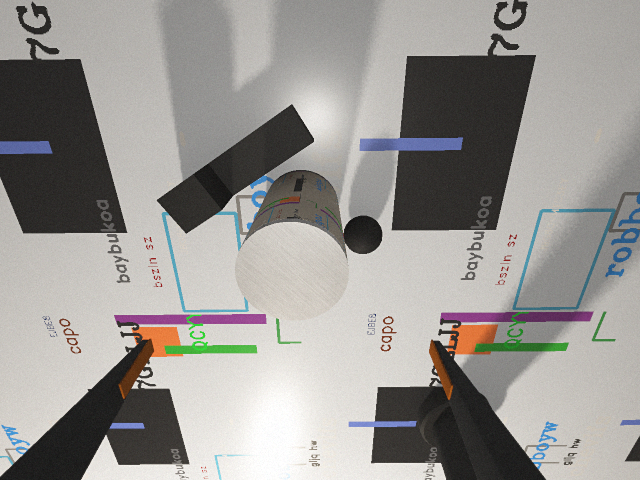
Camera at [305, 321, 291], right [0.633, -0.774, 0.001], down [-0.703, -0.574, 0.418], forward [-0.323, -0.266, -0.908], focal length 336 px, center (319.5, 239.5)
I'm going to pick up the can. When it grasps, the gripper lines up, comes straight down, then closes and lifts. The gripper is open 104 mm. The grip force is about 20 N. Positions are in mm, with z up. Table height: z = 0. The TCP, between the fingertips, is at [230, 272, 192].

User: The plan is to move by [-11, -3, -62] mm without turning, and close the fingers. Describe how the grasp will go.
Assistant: The fingers miss it, and close on air.

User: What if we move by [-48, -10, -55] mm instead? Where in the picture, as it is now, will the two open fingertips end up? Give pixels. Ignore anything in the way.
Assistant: [172, 335] and [352, 336]

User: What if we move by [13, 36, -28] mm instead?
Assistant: [119, 235] and [373, 237]

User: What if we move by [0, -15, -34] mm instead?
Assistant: [213, 310] and [430, 311]

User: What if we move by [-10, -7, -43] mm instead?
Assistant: [194, 304] and [399, 305]

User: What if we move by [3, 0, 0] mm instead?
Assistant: [156, 340] and [434, 341]

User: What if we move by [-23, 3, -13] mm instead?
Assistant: [135, 351] and [376, 352]

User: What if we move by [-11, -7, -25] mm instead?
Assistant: [179, 328] and [406, 329]
